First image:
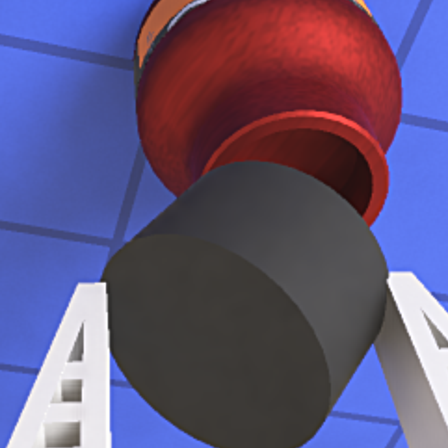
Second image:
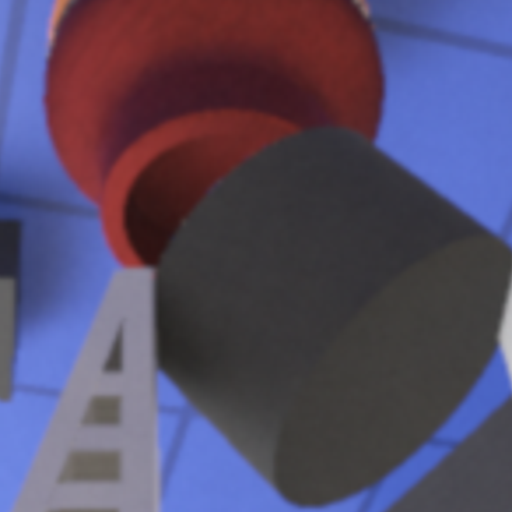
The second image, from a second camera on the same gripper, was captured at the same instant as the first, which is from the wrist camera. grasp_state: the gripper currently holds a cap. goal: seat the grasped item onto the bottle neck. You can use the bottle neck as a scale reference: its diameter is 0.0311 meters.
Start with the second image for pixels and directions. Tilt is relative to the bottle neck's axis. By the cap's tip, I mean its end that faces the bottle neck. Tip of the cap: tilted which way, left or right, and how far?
34° to the left
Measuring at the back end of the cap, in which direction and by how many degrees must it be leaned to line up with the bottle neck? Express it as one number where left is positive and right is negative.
+34°
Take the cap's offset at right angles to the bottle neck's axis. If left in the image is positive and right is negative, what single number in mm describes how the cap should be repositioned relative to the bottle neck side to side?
+4.9 mm
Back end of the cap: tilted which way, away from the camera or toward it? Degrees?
Away from the camera, 7°
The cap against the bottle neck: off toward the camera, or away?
toward the camera
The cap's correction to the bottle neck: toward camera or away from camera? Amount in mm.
Away from camera, 3.2 mm.
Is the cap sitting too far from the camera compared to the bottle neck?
No
